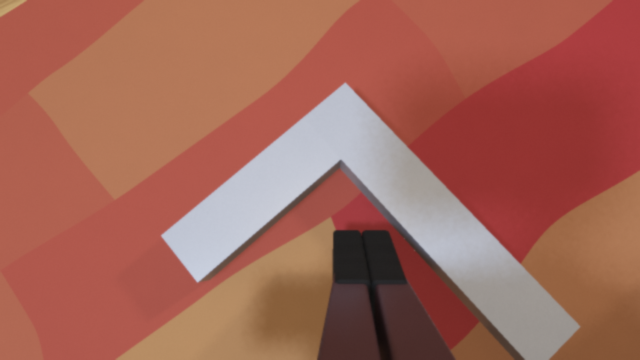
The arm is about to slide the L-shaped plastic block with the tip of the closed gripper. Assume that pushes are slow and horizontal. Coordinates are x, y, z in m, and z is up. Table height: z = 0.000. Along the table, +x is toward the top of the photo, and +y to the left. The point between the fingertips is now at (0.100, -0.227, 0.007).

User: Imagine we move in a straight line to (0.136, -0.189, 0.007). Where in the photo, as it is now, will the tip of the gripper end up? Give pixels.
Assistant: (232, 135)

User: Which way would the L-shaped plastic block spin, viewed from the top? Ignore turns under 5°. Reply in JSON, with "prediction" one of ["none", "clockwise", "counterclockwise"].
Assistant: {"prediction": "clockwise"}

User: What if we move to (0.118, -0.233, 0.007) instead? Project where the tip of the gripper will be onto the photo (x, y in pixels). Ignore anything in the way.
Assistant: (382, 192)
